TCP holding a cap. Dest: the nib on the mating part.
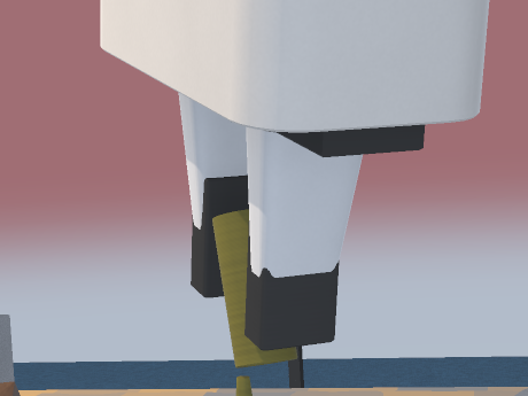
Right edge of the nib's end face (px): x=249, y=376
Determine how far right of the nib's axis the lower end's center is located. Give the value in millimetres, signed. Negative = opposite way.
6
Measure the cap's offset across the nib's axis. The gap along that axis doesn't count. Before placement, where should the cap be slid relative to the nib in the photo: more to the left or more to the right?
It should be slid more to the left.
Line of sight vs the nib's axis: 78°
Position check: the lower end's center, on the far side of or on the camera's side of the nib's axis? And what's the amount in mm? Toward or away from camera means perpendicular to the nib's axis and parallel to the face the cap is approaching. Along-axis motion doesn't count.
Far side, 1 mm
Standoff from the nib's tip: 3 mm
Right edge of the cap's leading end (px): x=297, y=358
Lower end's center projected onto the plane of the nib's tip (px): x=267, y=374
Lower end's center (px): x=266, y=363
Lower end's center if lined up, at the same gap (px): x=242, y=365
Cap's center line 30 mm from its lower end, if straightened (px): x=259, y=234
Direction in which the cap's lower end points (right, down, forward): [0.15, 0.97, -0.18]
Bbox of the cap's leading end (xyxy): [235, 358, 297, 368]
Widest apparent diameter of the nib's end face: 13 px
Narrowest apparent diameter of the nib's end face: 3 px
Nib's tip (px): x=243, y=377
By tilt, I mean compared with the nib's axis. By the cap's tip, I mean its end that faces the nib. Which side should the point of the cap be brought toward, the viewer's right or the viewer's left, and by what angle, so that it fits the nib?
The viewer's left, 6°
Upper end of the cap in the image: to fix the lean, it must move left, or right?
right
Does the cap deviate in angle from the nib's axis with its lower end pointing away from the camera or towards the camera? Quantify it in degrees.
Towards, 13°
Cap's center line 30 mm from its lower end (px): x=246, y=236
